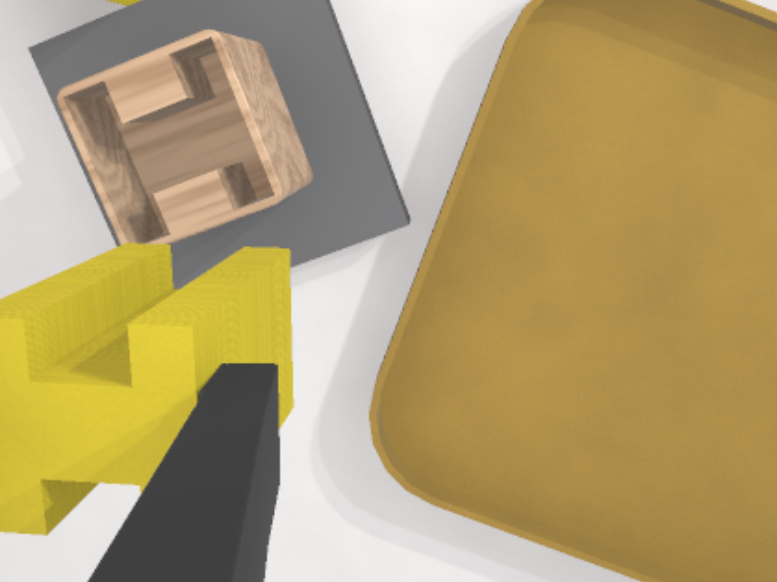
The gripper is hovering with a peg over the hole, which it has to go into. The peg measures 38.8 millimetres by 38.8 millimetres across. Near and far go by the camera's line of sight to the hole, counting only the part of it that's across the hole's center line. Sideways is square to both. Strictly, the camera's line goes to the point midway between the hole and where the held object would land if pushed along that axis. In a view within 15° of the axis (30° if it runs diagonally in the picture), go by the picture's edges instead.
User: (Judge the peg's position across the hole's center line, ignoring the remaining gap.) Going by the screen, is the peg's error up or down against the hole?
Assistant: The error is down on the screen.

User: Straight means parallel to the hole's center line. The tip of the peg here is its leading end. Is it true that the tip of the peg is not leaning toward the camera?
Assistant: No

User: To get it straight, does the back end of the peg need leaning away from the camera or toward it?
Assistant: Toward the camera

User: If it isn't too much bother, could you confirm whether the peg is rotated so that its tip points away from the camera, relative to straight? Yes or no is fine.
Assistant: No

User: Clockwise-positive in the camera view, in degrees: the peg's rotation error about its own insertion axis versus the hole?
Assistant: 21°

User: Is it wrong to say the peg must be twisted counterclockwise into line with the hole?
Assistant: No
